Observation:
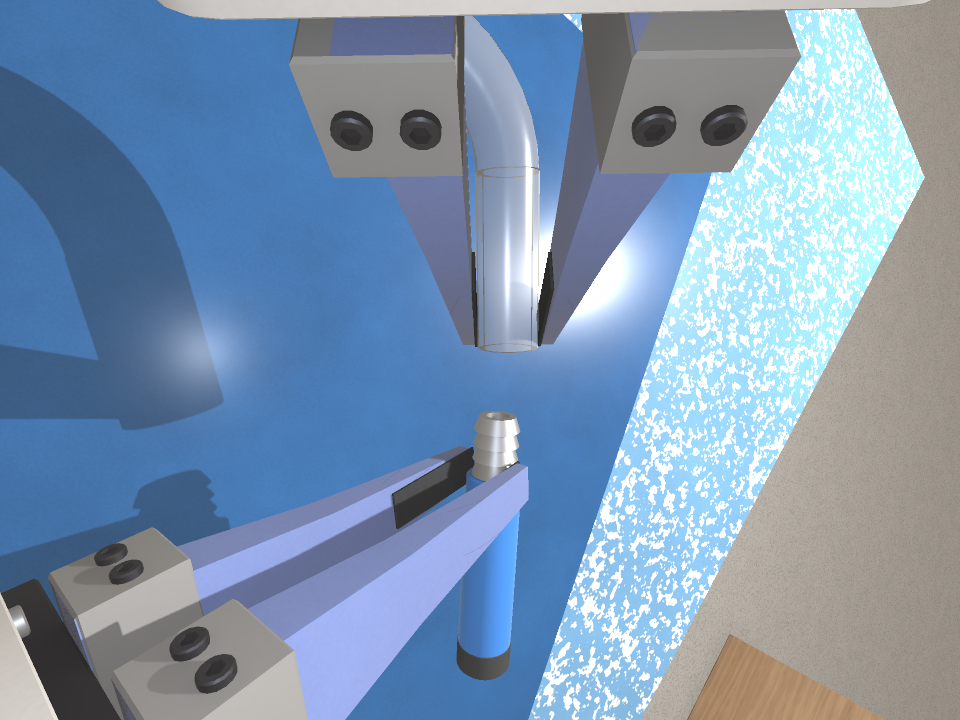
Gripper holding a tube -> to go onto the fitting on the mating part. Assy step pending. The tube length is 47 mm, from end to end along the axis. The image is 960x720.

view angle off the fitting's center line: 74.7 degrees

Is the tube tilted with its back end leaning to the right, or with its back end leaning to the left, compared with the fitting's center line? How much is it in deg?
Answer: left, 3.6 degrees
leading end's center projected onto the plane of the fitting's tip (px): (503, 413)
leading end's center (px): (507, 347)
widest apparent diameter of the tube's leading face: 60 px
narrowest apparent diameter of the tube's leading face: 10 px
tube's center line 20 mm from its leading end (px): (507, 275)
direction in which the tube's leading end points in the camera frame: [0.01, 0.98, 0.19]
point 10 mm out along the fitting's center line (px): (500, 380)
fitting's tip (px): (497, 415)

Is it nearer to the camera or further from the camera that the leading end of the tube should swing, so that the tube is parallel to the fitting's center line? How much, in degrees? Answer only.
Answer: nearer, 1.8 degrees

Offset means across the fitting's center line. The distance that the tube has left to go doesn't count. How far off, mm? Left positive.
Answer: -2 mm

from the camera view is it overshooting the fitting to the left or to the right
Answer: to the right
